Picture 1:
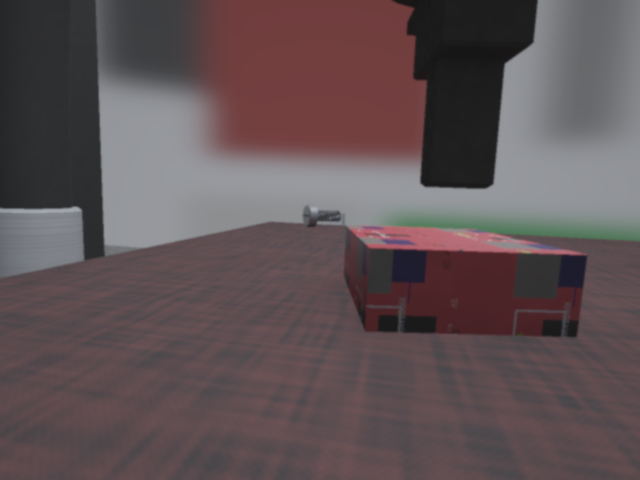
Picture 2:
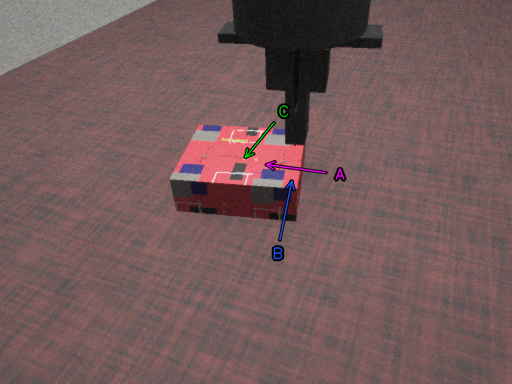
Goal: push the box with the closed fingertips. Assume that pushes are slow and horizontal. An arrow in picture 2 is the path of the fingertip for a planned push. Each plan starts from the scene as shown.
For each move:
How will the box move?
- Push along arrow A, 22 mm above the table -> It slides along with almost no turn.
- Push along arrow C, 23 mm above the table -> It slides along with almost no turn.
